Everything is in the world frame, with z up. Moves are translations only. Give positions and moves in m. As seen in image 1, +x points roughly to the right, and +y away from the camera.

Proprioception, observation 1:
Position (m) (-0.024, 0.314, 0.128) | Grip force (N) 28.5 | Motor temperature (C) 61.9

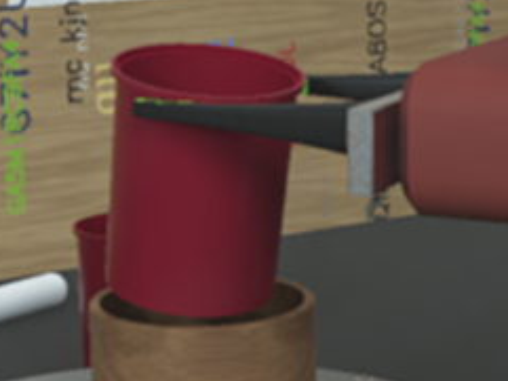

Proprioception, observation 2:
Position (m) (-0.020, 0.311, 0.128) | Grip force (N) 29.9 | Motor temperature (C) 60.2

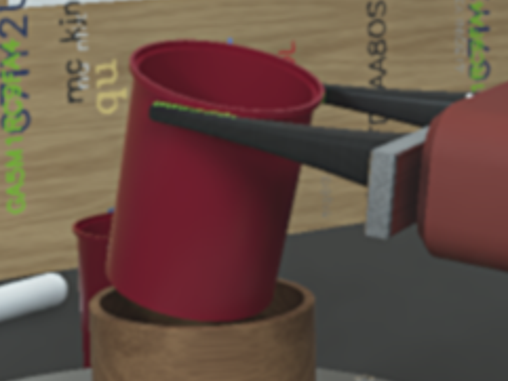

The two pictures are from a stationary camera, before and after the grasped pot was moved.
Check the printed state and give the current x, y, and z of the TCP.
(-0.020, 0.311, 0.128)

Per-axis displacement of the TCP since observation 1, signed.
(0.004, -0.003, 0.000)
